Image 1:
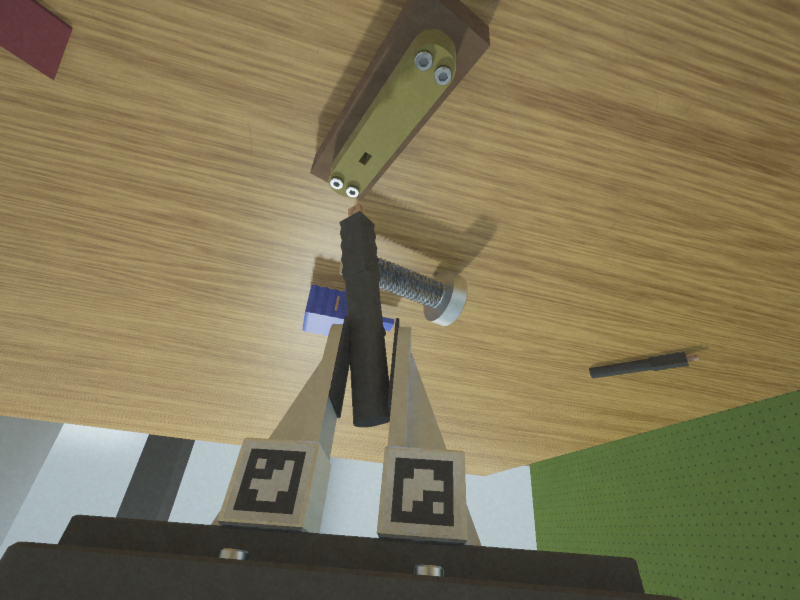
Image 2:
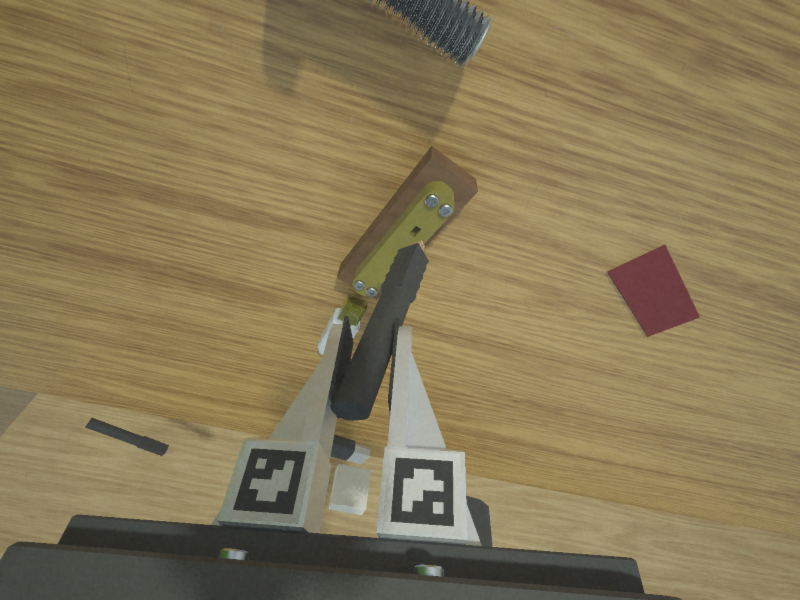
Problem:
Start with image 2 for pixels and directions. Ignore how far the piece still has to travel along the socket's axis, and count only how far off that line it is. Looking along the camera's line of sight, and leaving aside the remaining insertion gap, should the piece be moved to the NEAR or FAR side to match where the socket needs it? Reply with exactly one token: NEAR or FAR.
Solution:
FAR
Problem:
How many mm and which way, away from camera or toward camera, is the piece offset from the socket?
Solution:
6.1 mm toward the camera.
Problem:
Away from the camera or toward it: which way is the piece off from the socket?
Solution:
toward
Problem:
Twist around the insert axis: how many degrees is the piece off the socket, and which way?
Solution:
25°, clockwise
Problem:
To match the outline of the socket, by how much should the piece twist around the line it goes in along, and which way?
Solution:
Anticlockwise, 25°.
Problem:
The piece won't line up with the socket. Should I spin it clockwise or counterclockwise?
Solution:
Spin it 25° counterclockwise.
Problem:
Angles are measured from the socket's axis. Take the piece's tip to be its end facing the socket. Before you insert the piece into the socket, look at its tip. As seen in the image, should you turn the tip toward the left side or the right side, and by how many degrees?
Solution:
The left side, 11 degrees
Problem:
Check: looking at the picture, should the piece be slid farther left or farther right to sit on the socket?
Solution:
Farther left
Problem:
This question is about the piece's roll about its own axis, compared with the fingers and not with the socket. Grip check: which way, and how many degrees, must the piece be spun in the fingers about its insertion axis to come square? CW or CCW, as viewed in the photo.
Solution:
CW 29°
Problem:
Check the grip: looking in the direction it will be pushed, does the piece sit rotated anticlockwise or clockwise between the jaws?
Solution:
It sits rotated anticlockwise between the jaws.
